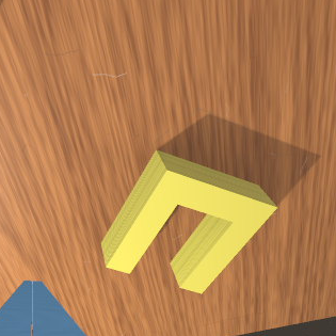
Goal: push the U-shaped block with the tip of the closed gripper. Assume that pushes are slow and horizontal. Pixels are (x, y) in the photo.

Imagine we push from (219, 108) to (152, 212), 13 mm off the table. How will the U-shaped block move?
It slides, and turns counterclockwise by about 30° (seen from above).
